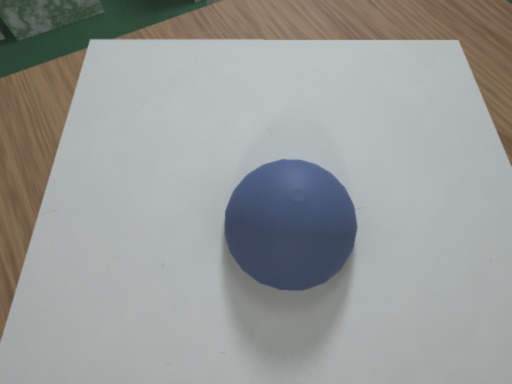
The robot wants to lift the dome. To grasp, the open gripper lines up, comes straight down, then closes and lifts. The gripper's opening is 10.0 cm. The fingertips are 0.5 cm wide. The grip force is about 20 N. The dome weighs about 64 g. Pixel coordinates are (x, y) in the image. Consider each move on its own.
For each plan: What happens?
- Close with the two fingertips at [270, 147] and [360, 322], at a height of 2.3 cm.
It slips out of the fingers as they lift.
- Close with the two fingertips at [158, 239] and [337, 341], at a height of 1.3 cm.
The fingers miss it, and close on air.
